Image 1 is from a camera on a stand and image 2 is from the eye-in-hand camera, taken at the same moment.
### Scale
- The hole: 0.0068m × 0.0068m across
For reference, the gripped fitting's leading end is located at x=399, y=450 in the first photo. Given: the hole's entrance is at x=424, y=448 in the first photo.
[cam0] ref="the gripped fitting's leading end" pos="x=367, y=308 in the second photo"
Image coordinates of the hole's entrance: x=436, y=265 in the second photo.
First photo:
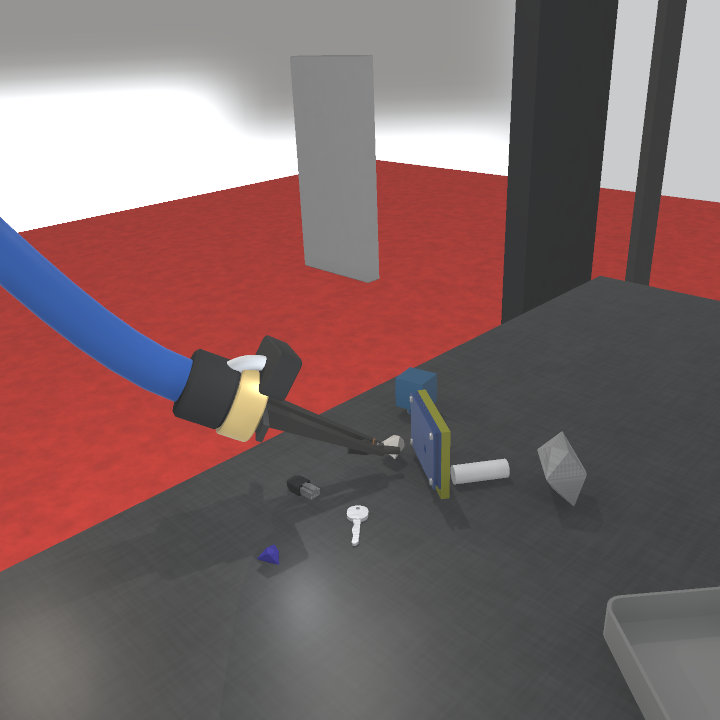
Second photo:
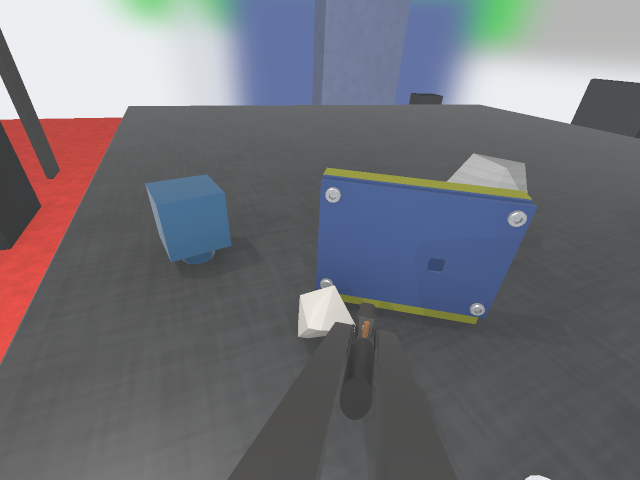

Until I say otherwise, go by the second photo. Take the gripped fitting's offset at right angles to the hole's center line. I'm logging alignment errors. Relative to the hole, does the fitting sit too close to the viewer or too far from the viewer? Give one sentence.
It sits too far from the viewer.
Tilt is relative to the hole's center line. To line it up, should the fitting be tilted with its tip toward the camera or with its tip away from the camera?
Tilt it 13° with its tip toward the camera.
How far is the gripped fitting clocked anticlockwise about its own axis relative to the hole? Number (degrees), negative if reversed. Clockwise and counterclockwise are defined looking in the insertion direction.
-1
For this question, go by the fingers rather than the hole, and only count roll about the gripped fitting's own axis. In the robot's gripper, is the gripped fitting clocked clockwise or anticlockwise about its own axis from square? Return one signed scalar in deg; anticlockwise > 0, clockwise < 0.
-1
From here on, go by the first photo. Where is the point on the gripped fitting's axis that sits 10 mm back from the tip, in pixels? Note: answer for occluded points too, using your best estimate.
x=389, y=449
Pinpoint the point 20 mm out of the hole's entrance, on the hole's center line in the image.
x=404, y=451
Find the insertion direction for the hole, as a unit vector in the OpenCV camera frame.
[0.98, -0.11, 0.15]
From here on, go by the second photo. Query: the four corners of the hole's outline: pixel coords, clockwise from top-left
x=430, y=257, x=445, y=260, x=441, y=272, x=426, y=270
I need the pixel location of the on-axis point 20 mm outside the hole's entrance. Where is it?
x=441, y=294
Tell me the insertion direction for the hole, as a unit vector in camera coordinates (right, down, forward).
[0.18, -0.52, 0.83]
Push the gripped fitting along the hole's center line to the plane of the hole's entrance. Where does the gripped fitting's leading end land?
x=369, y=283
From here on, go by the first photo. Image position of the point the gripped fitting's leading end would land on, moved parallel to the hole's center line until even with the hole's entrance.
x=417, y=448
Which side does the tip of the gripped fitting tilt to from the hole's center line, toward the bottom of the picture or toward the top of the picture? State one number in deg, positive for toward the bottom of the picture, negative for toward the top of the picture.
12
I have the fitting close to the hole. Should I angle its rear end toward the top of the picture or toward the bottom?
Bottom
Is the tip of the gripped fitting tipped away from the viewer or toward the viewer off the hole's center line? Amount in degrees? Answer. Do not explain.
6 degrees away
